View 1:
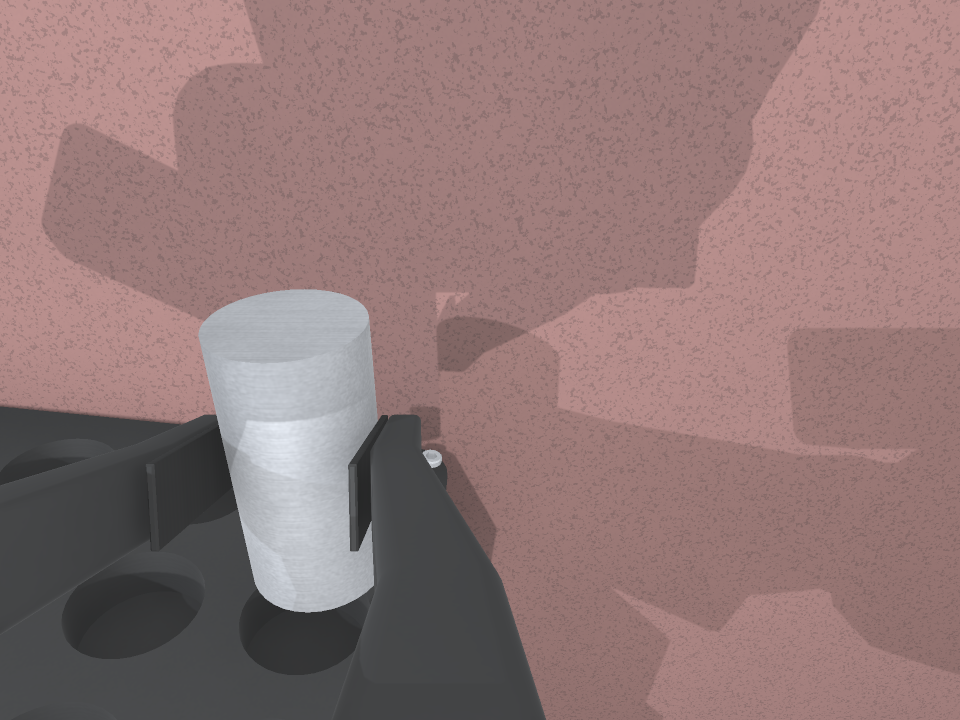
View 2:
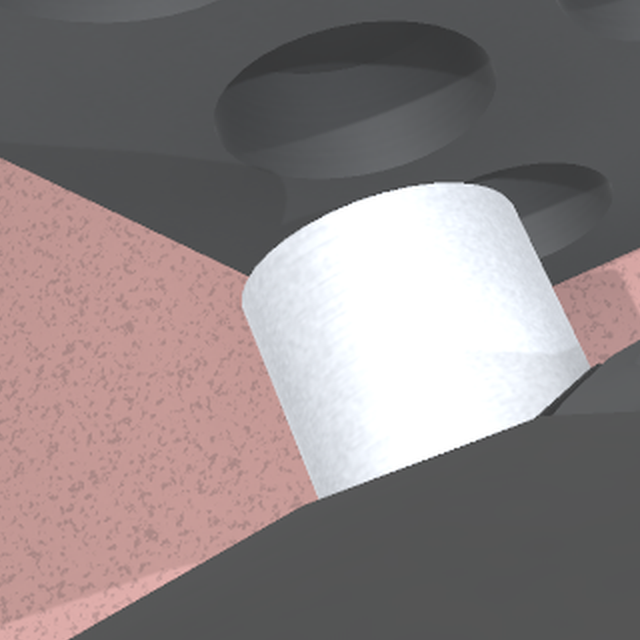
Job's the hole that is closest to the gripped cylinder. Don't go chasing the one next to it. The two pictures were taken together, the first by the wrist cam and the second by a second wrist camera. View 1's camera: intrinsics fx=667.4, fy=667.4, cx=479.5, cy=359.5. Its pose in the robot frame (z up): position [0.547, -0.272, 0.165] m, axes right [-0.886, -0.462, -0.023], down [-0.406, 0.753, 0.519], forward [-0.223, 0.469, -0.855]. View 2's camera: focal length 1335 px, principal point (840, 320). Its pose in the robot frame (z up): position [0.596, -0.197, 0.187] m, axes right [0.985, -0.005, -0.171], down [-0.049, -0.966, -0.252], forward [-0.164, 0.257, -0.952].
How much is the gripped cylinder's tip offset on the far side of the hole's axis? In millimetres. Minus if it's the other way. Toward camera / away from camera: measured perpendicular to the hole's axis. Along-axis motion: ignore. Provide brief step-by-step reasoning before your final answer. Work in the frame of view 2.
View 2: tip at (385, 264), hole at (361, 105)
View 1: tip at (322, 557), hole at (306, 616)
Let g be the gap along the axis, d the offset away from view 2's camera, and s the offset to the right in view 2
s ≈ -2.3 mm
In view 2 it looks 16.3 mm out along the axis: 0.85 g + 0.53 d = 16.3
In view 1 it looks 3.8 mm across the axis (right is positive): 0.6 d - 0.8 s = 3.8
Solving: g = 17.1 mm, d = 3.3 mm
Answer: 3.3

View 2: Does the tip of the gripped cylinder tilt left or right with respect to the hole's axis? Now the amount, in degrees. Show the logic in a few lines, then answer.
Tip at (385, 264)
20 mm back along its center line: (458, 429)
If it were straight, that would be at (438, 438)
The difference has a component of 22.1 px right
At about 10.44 px/mm, that's 22.1 / 10.44 = 2.1 mm
Its tail end leans asin(2.1 / 20) = 6° that way, so its tip points left
Answer: Left, 6°

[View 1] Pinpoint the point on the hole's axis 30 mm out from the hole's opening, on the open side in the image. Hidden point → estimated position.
(302, 521)

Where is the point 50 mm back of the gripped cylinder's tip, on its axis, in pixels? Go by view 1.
(291, 358)

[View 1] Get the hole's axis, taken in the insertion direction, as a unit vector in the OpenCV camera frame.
[-0.11, 0.85, 0.52]

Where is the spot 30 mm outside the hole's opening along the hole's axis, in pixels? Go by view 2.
(438, 356)

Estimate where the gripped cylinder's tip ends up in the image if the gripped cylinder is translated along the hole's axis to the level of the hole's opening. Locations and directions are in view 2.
(344, 126)

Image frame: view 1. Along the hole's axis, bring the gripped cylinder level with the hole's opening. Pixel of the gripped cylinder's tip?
(323, 609)
